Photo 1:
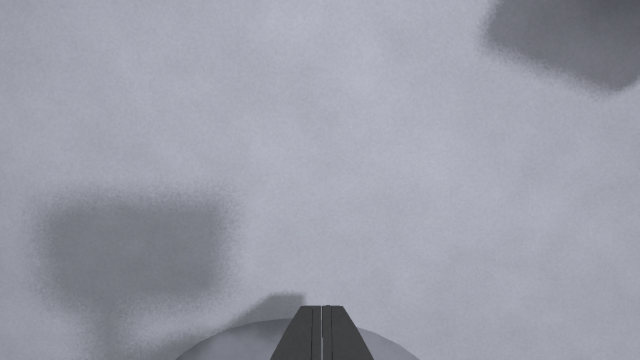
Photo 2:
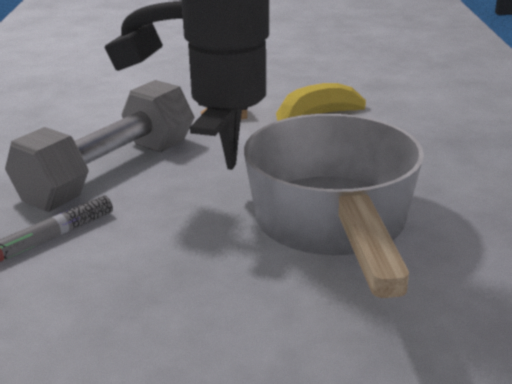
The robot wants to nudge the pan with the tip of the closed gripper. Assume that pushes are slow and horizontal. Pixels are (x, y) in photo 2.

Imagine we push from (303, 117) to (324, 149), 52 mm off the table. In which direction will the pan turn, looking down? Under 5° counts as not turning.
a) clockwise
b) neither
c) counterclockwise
b
